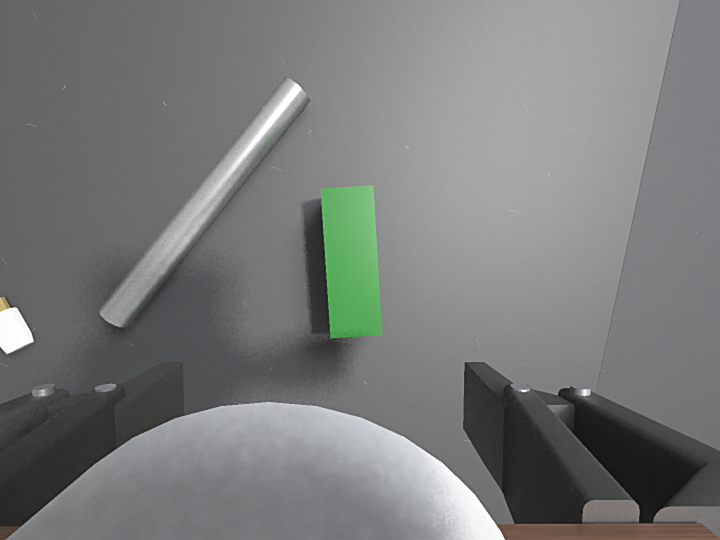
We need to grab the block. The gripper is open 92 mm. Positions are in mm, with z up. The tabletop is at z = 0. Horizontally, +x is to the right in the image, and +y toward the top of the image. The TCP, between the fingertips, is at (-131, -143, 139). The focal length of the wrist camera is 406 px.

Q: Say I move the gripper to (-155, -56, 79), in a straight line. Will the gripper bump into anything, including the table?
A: No.

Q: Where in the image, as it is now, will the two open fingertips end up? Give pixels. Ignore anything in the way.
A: (180, 164) and (380, 165)

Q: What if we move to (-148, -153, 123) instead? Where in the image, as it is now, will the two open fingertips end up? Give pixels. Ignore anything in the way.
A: (156, 407) and (406, 406)

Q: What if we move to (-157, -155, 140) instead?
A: (105, 434) and (386, 434)

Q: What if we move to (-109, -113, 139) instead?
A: (249, 304) and (531, 305)
